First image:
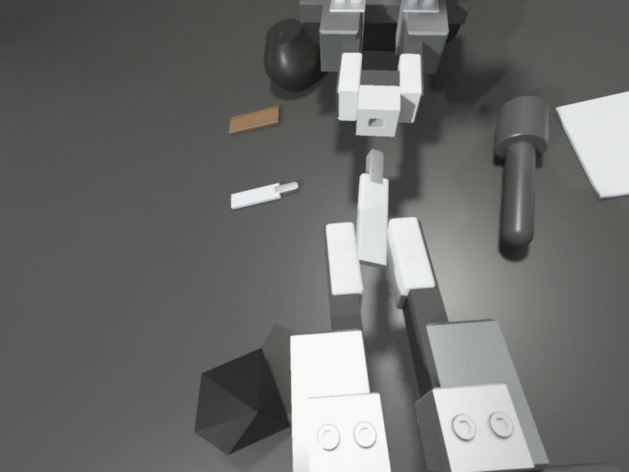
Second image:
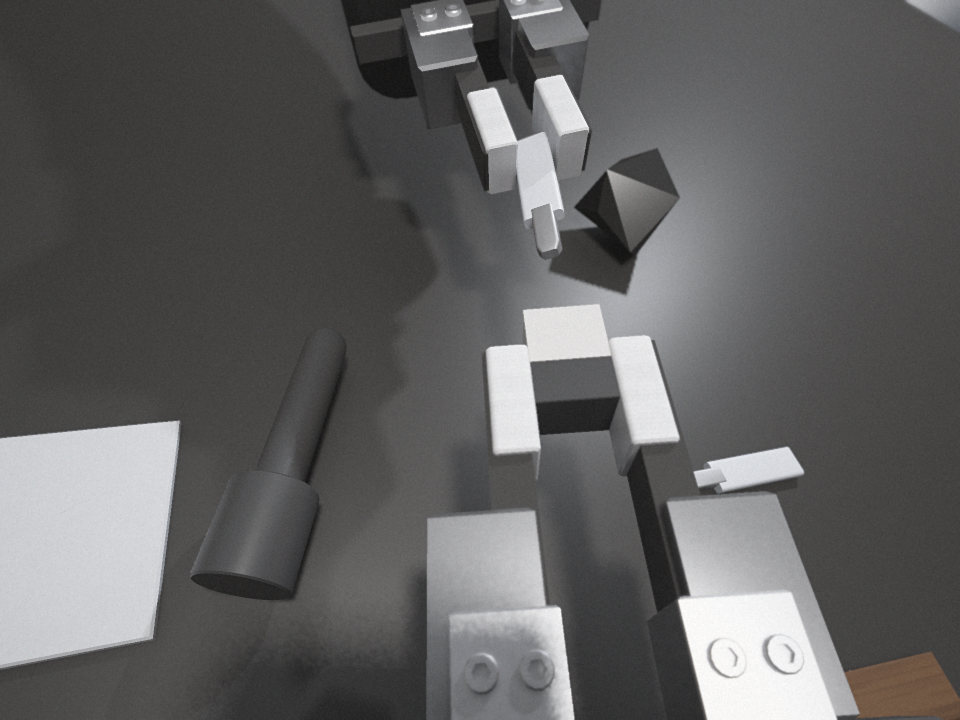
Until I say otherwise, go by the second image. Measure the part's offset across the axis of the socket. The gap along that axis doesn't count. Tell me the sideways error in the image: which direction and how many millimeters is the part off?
Right, 1.1 mm
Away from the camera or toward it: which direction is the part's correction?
Away from the camera.
